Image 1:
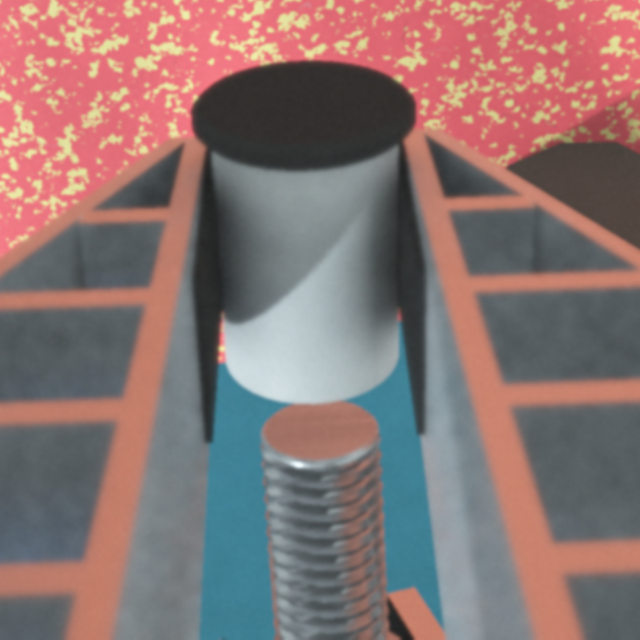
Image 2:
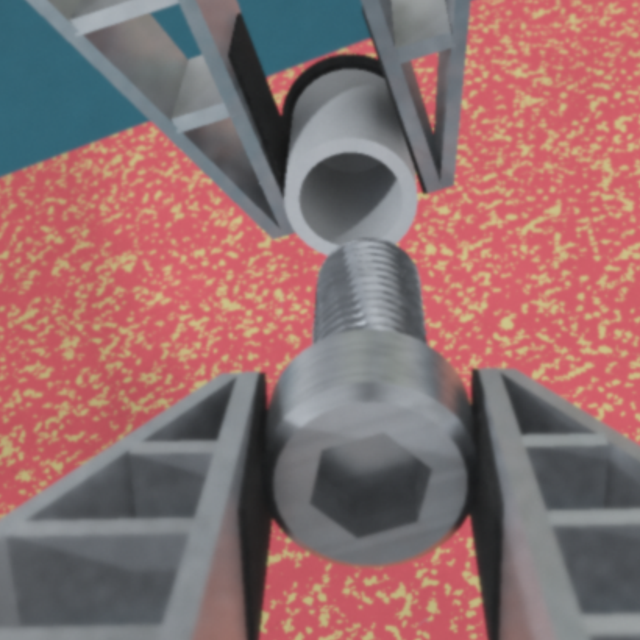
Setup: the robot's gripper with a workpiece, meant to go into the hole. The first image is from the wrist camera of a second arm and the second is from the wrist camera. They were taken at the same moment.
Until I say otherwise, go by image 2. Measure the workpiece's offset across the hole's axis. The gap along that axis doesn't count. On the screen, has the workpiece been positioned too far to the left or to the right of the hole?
It has been positioned too far to the right.
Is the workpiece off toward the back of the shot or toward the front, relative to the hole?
Toward the back
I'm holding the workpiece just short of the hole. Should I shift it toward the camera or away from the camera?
I should shift it toward the camera.
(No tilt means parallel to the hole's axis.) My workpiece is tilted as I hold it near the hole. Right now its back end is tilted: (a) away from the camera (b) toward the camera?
b
